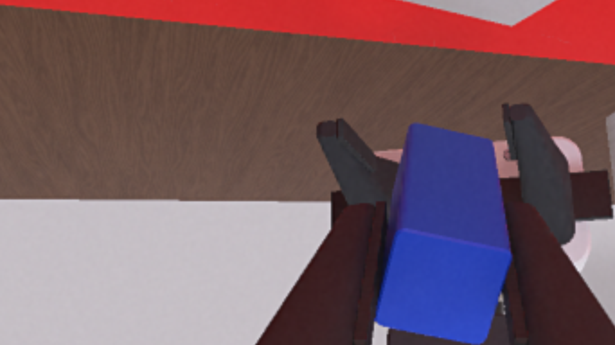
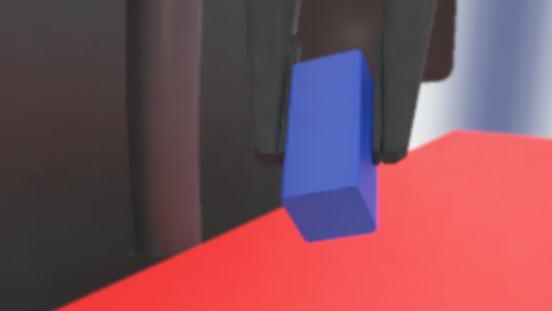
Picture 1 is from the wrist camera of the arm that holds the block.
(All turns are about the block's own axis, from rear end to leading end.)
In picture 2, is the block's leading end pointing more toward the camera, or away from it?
toward

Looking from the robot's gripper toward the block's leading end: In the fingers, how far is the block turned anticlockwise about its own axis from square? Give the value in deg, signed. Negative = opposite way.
-13.8
